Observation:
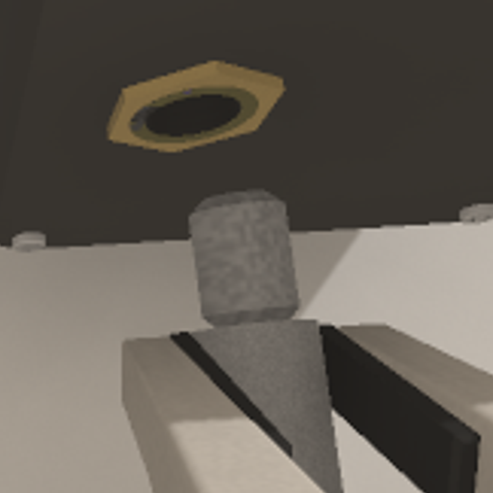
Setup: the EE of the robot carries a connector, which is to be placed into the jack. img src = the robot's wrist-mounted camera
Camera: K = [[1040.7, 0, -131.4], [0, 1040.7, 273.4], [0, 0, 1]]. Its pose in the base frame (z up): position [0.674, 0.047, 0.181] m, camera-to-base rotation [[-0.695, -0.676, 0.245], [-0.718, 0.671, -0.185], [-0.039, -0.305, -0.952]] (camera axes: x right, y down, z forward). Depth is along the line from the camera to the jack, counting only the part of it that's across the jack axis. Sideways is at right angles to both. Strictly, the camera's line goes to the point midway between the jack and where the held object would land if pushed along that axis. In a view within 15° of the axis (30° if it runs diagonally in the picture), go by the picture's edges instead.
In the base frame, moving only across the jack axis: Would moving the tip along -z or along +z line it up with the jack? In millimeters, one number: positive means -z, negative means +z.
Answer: +1.4
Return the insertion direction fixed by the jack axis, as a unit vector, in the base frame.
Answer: [0.75, -0.66, 0.00]
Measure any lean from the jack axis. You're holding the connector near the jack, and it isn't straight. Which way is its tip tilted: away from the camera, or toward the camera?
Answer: toward
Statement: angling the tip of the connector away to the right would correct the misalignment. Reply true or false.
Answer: false
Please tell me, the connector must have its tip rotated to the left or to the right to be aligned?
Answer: To the left.
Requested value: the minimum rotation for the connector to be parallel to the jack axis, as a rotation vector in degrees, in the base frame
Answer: [6, 7, -2]
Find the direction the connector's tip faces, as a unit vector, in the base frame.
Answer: [0.76, -0.63, 0.17]
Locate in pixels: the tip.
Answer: [234, 198]
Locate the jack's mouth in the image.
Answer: [192, 116]
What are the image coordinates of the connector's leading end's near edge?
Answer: [233, 192]
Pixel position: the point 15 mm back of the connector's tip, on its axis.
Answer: [253, 336]
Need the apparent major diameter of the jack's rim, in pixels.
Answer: 98 px
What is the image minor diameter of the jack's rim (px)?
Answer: 38 px
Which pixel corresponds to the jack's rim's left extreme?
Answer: [145, 125]
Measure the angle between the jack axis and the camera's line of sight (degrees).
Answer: 66°
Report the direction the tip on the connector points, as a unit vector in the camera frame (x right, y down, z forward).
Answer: [-0.09, -0.99, 0.14]
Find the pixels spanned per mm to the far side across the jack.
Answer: 3.7
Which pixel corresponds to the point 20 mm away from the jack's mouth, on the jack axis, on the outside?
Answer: [220, 285]
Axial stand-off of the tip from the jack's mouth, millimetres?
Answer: 10.7 mm
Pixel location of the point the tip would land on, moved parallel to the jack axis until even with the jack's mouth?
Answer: [218, 109]
